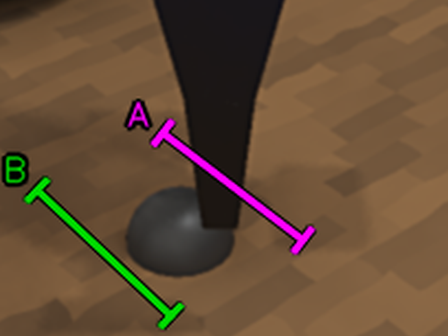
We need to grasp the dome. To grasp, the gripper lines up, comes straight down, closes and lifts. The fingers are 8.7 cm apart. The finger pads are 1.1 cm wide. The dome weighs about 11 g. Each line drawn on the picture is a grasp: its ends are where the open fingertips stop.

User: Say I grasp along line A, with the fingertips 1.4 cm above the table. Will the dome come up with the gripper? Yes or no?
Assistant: No
